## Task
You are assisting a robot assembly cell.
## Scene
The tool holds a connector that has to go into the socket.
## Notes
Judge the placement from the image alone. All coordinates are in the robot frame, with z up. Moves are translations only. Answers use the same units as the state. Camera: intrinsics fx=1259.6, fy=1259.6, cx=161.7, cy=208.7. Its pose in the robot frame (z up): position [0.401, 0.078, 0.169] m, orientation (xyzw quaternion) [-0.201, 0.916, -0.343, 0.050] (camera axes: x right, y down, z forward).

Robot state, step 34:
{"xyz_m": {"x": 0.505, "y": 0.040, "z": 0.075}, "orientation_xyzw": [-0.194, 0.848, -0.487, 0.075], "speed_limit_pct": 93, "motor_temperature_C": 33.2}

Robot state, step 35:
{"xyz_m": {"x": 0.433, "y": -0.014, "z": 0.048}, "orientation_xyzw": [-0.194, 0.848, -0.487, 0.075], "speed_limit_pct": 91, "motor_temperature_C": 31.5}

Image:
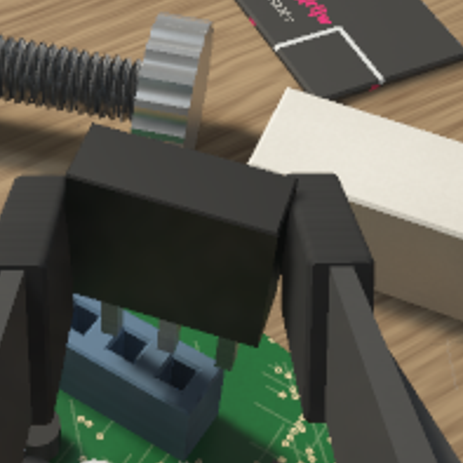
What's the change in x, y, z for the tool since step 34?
{"x": -0.072, "y": -0.054, "z": -0.027}
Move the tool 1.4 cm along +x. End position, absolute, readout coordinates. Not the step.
{"x": 0.447, "y": -0.014, "z": 0.048}
